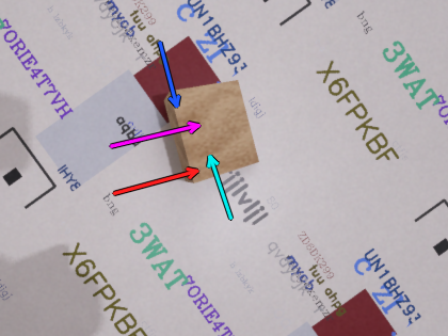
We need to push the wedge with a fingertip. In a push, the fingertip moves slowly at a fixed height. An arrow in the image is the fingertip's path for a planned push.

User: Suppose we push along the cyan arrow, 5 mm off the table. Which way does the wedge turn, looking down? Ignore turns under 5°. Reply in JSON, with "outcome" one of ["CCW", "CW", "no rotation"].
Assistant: {"outcome": "no rotation"}

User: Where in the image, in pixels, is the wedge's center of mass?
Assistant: (204, 132)

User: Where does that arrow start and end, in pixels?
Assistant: From (230, 218) to (210, 156)
